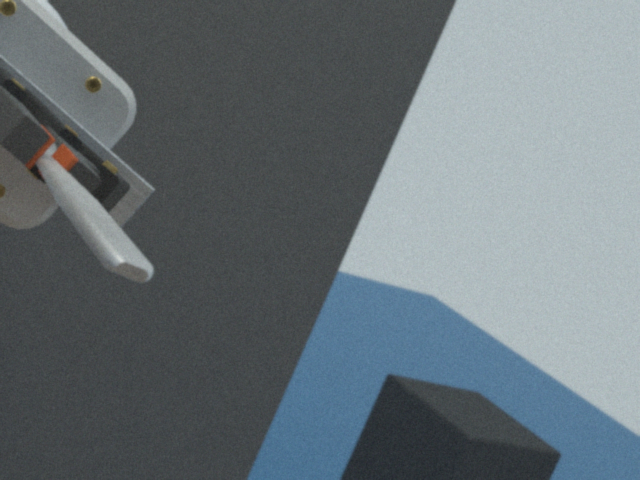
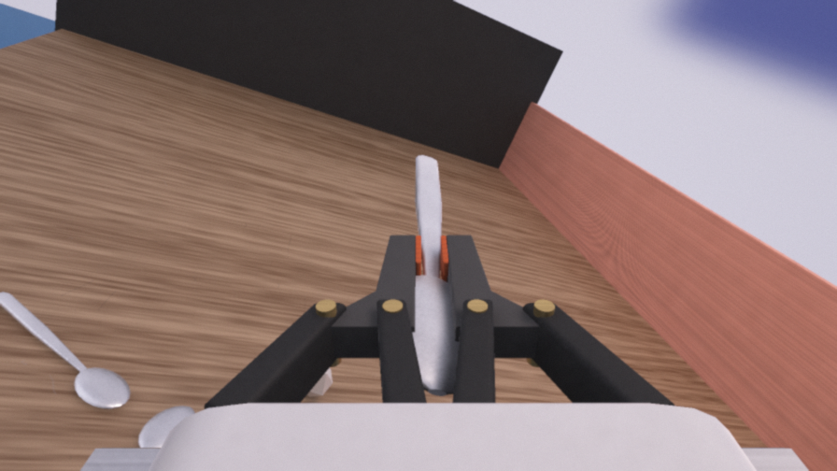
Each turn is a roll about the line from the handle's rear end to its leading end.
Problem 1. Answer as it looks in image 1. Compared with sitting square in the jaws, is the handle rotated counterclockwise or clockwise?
counterclockwise
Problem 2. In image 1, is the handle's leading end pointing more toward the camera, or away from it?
toward
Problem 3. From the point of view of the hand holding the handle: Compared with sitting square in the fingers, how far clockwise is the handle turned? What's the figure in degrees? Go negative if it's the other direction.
16
